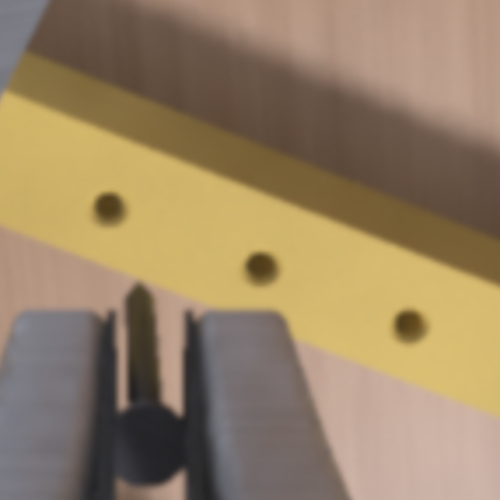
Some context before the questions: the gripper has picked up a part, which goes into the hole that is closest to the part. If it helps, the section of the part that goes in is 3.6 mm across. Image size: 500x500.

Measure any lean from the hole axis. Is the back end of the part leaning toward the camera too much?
Yes

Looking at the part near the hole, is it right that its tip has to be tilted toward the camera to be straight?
Yes

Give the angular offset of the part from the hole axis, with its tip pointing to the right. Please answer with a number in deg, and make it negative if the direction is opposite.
-1

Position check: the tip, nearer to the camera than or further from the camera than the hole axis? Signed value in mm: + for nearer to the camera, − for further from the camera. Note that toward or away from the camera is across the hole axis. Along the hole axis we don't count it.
0.3
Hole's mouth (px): (108, 208)
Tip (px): (138, 282)
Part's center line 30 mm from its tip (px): (145, 405)
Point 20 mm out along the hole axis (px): (105, 289)
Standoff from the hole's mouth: 18.9 mm
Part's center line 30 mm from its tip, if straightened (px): (139, 446)
